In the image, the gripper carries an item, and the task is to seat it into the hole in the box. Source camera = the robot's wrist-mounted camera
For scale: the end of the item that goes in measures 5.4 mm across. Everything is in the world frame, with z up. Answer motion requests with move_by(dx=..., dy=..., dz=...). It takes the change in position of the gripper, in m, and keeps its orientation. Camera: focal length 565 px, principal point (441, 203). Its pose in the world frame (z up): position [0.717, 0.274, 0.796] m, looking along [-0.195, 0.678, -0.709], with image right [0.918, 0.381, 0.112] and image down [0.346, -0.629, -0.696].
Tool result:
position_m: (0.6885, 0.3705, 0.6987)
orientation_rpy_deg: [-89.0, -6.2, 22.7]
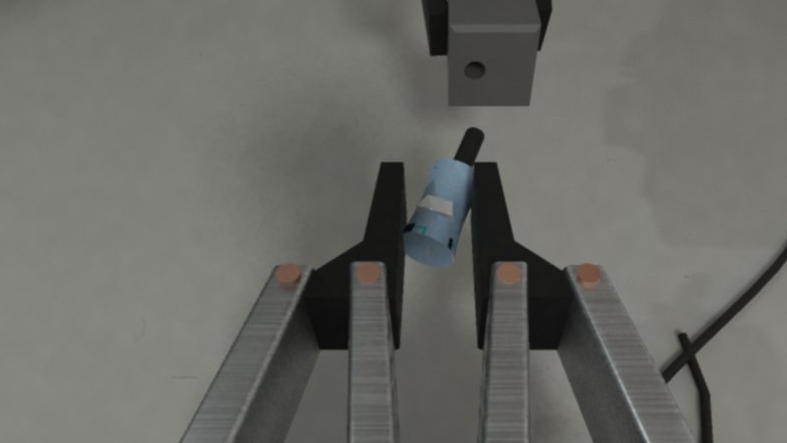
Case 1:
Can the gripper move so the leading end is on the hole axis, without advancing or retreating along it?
move_by(dx=-0.0011, dy=-0.0007, dz=0.0113)
